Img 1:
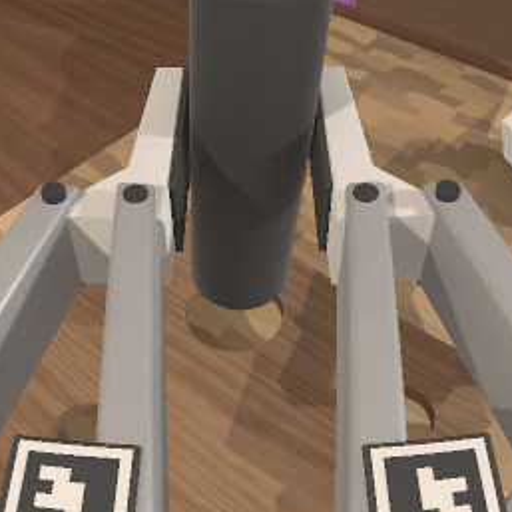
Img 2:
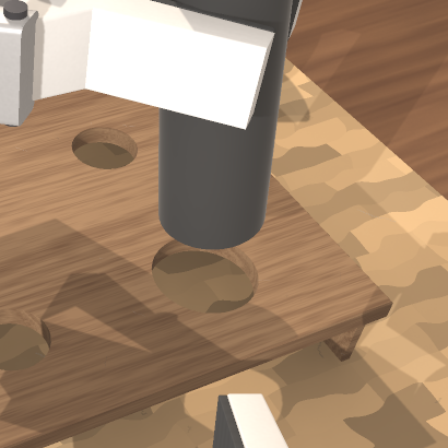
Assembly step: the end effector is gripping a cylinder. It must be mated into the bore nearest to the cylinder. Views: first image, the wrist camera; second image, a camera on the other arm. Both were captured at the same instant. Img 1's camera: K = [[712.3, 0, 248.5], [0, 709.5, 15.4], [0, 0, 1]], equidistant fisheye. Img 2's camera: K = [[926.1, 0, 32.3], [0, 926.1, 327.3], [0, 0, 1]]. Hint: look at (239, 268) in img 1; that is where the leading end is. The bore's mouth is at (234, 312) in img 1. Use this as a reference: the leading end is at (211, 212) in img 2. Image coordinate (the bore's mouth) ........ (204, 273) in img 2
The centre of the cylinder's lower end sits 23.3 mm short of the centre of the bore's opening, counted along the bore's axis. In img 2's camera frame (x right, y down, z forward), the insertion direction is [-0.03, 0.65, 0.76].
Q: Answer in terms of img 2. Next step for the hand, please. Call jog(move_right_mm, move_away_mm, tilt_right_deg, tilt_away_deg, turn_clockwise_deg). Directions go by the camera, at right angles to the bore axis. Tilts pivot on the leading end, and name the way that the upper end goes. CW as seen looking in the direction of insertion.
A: jog(2.2, 1.6, 7, 2, 0)
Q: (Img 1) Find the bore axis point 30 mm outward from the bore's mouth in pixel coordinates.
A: (232, 247)
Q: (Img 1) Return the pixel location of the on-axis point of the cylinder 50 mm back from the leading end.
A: (249, 148)
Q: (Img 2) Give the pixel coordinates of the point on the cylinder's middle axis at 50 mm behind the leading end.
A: (222, 40)
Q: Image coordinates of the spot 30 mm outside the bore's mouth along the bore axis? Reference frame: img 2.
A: (226, 190)
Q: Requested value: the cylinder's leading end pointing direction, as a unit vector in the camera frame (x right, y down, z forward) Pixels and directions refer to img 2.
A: [0.10, 0.64, 0.76]
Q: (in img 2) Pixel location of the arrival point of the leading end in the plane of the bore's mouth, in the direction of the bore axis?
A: (195, 275)
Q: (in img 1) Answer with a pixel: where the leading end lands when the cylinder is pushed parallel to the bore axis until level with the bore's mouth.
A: (240, 317)
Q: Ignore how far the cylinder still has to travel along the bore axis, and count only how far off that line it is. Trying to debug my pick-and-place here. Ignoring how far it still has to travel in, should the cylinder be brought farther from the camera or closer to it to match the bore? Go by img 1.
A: Farther
